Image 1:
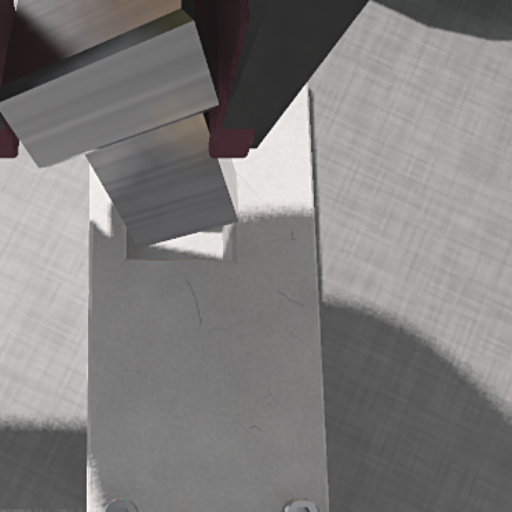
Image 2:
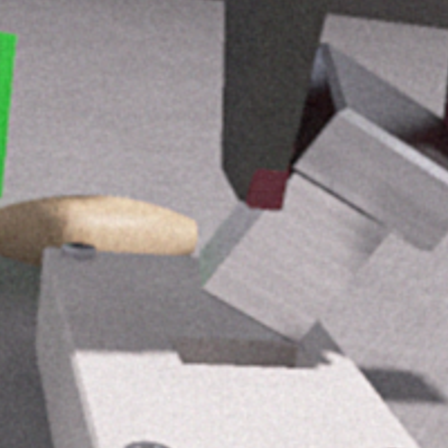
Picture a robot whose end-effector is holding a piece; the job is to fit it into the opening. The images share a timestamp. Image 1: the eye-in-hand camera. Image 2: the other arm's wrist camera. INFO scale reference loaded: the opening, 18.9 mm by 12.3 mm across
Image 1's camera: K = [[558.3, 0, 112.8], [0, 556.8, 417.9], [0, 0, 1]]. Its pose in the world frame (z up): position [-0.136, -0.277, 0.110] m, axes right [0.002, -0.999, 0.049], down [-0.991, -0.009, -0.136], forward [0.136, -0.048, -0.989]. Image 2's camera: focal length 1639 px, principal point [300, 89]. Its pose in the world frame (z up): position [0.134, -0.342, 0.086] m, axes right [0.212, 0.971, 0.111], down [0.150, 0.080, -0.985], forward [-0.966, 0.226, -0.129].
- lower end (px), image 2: [245, 300]
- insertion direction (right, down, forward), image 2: [-0.11, 0.99, 0.13]
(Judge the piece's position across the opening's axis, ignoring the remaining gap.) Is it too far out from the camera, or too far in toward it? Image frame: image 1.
Too far in toward the camera, 2 mm.
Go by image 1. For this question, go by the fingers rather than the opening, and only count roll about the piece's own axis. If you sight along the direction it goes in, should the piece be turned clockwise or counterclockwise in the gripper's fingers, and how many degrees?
Counterclockwise, 3.7 degrees
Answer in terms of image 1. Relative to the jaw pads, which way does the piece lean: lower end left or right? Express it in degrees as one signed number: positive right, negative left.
24.4
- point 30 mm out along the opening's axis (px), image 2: [265, 146]
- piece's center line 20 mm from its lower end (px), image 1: [143, 111]
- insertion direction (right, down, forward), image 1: [-0.05, 0.14, 0.99]
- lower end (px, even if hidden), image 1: [188, 214]
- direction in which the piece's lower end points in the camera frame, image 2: [-0.60, 0.75, 0.28]
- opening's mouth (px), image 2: [242, 352]
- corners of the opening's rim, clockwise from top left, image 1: [126, 191], [231, 194], [233, 259], [127, 256]
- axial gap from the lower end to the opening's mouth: 7 mm
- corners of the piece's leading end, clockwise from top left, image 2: [199, 258], [285, 308], [291, 342], [202, 291]
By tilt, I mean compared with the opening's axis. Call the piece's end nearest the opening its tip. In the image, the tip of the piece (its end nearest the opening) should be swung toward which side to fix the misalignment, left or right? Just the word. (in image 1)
left
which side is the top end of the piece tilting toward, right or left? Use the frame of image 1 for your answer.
left
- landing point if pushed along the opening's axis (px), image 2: [239, 348]
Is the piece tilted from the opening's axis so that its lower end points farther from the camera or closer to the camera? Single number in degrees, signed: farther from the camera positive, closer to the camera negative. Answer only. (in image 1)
-8.1
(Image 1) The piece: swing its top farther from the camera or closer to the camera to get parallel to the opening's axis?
closer
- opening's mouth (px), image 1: [180, 225]
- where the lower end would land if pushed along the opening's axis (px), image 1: [180, 234]
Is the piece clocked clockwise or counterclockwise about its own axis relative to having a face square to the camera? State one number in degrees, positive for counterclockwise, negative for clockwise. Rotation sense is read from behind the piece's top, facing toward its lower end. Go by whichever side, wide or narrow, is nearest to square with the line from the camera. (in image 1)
-17.0
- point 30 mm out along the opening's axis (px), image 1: [220, 109]
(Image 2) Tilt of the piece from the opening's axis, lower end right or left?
left
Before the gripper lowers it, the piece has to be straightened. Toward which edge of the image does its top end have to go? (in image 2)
Left
